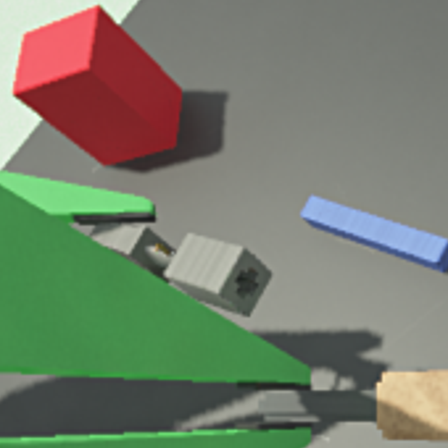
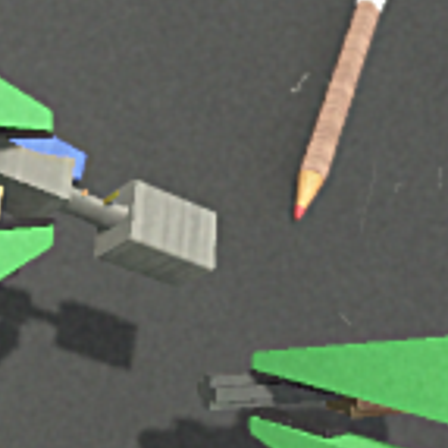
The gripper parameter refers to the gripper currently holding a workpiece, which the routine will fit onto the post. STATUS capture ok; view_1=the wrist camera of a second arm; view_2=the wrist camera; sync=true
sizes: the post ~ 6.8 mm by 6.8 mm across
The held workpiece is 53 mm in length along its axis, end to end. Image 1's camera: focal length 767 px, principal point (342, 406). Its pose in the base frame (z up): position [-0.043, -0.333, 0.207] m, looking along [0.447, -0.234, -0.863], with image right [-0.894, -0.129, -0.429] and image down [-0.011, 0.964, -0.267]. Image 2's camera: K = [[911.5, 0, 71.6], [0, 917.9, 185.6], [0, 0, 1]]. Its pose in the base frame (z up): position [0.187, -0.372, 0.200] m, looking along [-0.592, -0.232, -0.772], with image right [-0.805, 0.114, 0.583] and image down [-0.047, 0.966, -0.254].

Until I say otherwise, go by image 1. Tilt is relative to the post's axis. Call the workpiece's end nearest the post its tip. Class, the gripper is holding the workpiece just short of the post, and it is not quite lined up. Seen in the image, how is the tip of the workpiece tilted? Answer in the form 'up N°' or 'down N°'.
down 17°
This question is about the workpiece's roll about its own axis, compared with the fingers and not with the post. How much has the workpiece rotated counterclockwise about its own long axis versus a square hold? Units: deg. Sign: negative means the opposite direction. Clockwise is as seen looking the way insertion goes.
23
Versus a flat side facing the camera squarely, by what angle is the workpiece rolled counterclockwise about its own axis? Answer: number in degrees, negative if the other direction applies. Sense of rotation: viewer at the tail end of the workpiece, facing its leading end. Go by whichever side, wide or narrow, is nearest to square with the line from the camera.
18
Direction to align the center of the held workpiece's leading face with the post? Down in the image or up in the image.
Down
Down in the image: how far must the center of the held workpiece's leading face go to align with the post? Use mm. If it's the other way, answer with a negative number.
28.8
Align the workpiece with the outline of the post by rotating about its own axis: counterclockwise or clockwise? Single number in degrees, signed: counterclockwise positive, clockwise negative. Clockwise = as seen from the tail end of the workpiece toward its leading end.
-23
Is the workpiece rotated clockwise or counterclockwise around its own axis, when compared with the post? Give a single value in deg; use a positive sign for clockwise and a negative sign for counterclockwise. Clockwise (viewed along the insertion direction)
-23
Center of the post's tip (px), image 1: (268, 406)
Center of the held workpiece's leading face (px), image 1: (247, 283)
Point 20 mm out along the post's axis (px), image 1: (209, 406)
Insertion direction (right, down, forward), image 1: [0.79, 0.00, -0.61]
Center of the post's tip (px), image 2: (206, 391)
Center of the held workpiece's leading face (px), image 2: (196, 250)
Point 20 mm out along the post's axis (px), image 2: (120, 397)
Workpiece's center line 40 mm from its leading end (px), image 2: (22, 182)
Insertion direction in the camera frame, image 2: [0.90, 0.04, 0.43]
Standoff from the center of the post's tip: 5.0 mm
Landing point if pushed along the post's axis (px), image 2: (217, 250)
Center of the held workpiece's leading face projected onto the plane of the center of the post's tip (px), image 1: (262, 281)
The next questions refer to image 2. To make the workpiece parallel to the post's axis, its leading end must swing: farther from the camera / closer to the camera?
Closer
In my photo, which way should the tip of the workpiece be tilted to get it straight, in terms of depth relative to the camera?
Toward the camera
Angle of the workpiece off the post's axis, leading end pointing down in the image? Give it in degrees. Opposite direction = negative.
17
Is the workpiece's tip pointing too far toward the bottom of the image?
Yes
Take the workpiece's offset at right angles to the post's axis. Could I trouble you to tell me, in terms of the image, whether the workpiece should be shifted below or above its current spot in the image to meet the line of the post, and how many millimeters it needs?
Below, 28.1 mm
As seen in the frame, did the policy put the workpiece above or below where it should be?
Above
